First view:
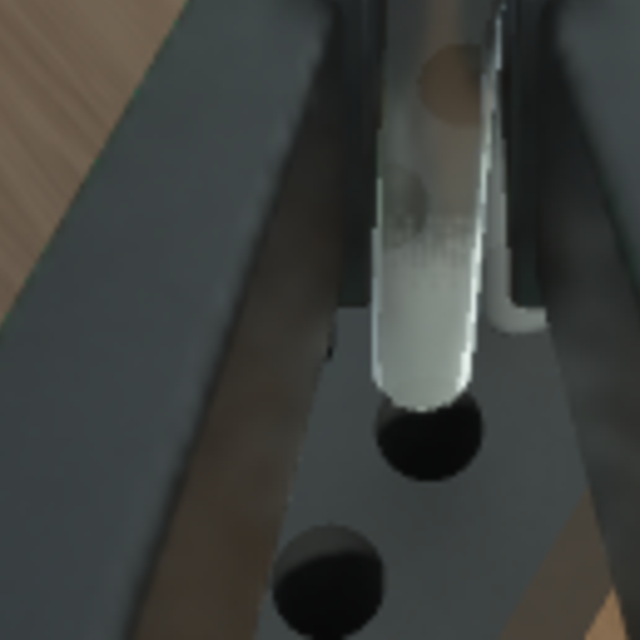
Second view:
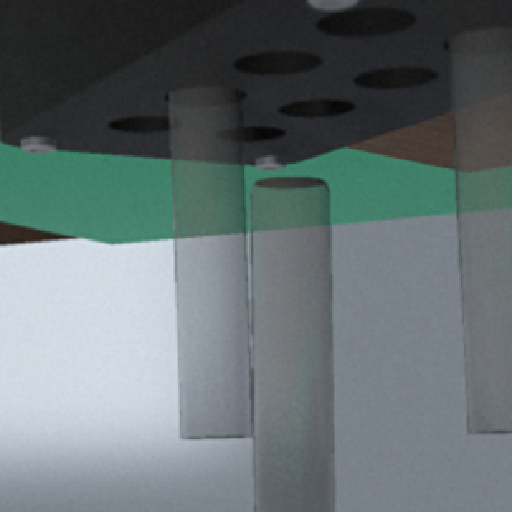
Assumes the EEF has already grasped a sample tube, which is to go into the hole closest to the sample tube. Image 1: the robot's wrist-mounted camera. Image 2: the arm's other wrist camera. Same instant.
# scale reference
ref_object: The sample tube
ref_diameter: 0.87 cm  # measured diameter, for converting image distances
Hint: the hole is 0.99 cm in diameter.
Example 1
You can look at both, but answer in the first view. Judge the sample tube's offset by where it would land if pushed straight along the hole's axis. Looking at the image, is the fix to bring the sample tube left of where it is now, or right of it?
The fix is to bring it right.
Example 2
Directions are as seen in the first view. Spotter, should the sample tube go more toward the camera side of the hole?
No
